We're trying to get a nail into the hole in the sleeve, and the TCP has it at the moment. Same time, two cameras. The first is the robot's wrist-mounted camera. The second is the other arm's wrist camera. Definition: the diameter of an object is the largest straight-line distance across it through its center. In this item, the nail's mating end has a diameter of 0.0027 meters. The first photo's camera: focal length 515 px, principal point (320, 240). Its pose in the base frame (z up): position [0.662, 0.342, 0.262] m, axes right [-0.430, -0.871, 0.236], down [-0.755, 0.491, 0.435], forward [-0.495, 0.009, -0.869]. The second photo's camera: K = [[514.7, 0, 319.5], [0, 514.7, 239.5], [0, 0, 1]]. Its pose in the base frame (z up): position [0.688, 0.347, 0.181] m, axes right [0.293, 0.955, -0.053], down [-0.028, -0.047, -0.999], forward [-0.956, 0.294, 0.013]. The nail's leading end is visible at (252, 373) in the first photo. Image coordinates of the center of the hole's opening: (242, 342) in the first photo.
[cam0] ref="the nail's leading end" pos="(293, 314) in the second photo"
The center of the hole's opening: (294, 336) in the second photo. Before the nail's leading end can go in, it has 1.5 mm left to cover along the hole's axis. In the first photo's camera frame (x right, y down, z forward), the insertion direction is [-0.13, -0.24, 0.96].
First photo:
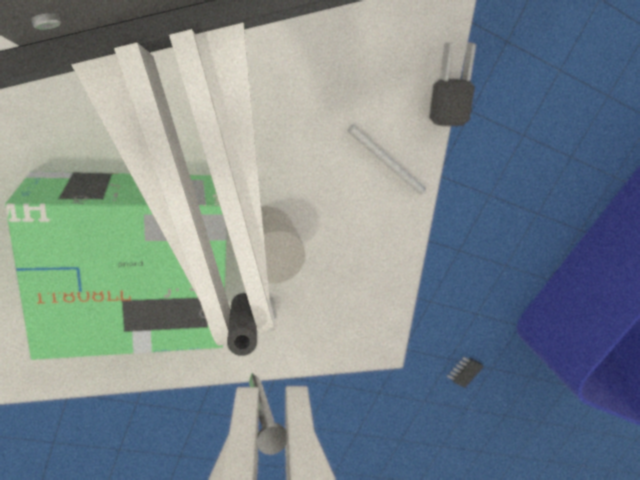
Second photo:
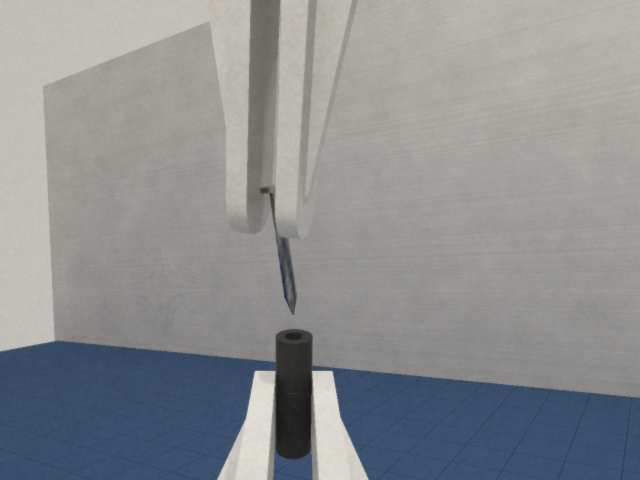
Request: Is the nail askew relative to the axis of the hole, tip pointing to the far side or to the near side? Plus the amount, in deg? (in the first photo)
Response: 1° to the far side
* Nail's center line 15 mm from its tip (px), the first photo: (262, 407)
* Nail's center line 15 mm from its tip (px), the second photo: (283, 242)
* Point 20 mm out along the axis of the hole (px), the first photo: (240, 386)
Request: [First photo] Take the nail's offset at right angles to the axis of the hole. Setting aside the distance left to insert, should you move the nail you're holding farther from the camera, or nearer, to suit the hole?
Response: Nearer
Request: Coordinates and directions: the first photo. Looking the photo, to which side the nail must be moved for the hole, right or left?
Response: Left
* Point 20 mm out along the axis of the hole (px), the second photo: (295, 233)
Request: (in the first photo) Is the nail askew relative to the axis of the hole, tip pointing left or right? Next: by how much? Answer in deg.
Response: 8° left
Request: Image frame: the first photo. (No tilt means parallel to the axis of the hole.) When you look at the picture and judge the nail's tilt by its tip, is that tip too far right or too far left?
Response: The tip is too far left.
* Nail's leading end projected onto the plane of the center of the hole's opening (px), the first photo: (252, 370)
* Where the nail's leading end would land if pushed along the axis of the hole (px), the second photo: (293, 321)
